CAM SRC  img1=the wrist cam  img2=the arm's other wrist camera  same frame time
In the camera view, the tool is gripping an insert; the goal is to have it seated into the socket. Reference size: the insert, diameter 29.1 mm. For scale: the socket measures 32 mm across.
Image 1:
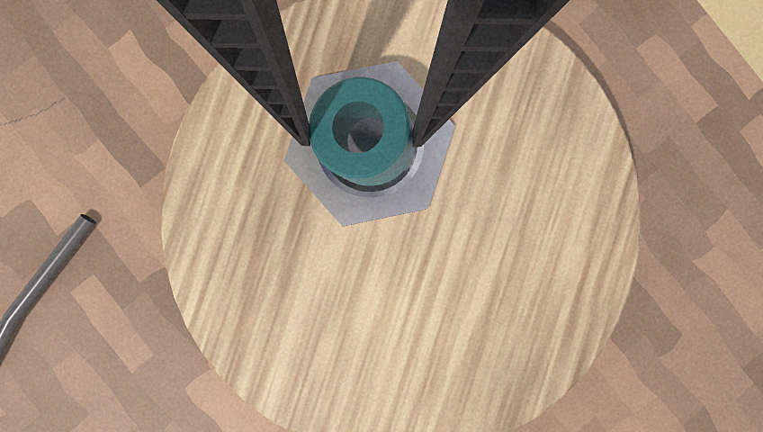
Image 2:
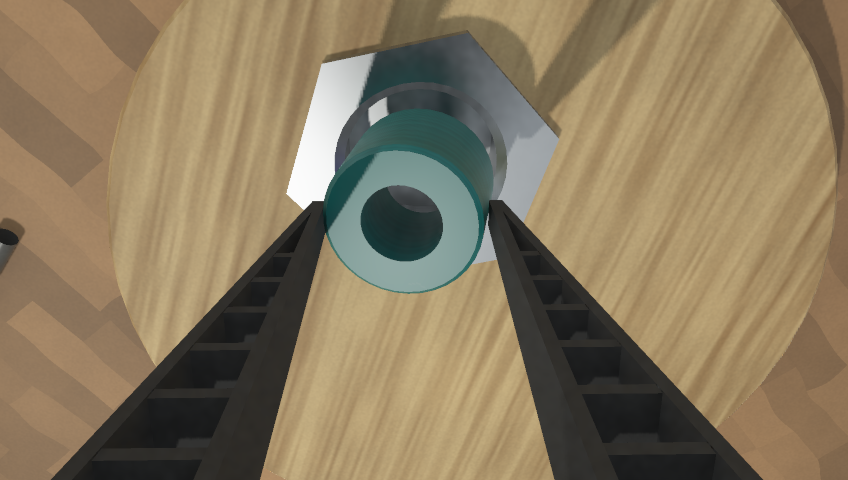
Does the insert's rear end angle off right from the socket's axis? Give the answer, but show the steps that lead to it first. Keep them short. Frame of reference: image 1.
Leading end at (370, 140)
20 mm back along its center line: (359, 128)
If it were straight, that would be at (371, 129)
The difference has a component of 12.0 px left
At about 3.52 px/mm, that's 12.0 / 3.52 = 3.4 mm
Its rear end leans asin(3.4 / 20) = 10° that way, so its leading end points right
Answer: no

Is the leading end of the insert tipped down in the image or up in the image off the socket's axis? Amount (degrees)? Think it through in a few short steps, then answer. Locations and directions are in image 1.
Leading end at (370, 140)
20 mm back along its center line: (359, 128)
If it were straight, that would be at (371, 129)
The difference has a component of 1.4 px up in the image
At about 3.5 px/mm, that's 1.4 / 3.5 = 0.4 mm
Its rear end leans asin(0.4 / 20) = 1° that way, so its leading end points down in the image
Answer: down, 1 degree
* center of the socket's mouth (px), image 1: (370, 143)
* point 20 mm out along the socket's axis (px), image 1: (370, 133)
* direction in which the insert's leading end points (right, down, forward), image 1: [0.14, 0.04, 0.99]
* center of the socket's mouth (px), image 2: (420, 166)
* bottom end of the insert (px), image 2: (421, 178)
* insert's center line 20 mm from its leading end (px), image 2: (403, 219)
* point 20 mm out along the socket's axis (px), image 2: (422, 207)
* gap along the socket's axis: 6.2 mm
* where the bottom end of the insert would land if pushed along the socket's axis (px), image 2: (421, 167)
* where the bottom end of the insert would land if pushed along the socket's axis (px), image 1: (370, 143)
